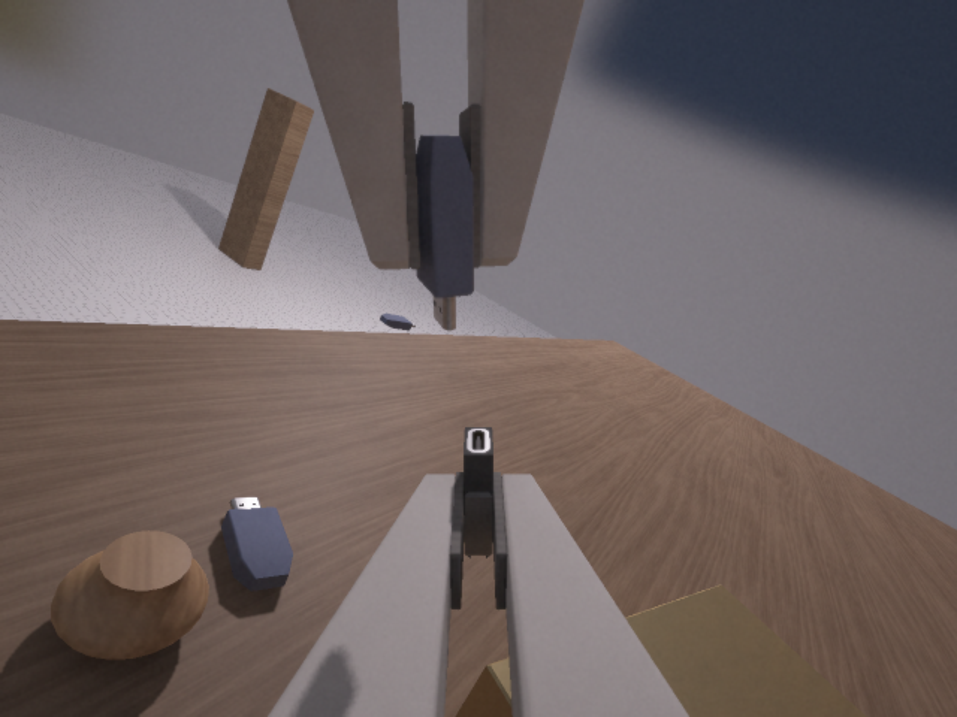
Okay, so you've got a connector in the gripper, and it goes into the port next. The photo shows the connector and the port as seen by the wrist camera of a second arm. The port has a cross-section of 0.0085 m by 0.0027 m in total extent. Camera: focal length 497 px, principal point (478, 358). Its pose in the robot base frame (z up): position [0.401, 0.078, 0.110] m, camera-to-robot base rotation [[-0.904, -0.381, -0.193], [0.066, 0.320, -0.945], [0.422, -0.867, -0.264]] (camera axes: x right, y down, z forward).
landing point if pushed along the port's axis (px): (447, 438)
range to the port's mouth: 9.9 cm
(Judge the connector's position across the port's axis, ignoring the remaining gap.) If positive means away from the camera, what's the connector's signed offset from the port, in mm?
+1.0 mm
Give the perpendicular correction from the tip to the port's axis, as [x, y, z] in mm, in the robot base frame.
[-5.5, 1.2, 2.6]
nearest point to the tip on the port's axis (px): (478, 324)
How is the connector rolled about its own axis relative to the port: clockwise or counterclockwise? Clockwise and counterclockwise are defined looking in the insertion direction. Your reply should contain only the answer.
counterclockwise
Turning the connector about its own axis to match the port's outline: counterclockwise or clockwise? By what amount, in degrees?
clockwise, 20°
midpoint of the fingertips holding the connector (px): (441, 263)
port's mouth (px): (478, 440)
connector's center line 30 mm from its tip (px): (439, 145)
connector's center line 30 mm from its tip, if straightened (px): (440, 145)
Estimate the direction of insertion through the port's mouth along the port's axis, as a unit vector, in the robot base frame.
[-0.42, 0.00, -0.91]
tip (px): (444, 323)
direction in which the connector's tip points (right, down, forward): [0.00, 0.91, 0.42]
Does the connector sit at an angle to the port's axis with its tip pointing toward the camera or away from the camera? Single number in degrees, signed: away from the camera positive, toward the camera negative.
+6
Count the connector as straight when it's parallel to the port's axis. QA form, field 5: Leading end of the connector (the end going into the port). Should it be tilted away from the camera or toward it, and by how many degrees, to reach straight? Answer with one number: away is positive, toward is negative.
-6°
